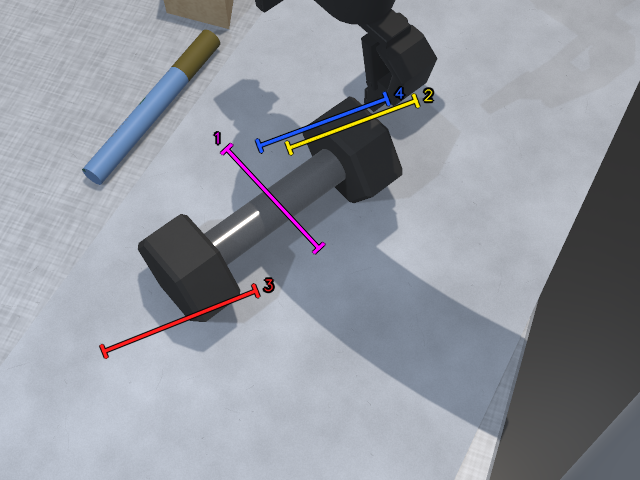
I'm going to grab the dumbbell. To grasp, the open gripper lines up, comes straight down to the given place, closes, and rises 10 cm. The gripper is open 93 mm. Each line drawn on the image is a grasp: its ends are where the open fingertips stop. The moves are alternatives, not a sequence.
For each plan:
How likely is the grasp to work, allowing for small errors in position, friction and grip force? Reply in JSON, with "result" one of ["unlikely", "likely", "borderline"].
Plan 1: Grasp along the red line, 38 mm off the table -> {"result": "unlikely"}
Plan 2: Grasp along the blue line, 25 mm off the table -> {"result": "unlikely"}
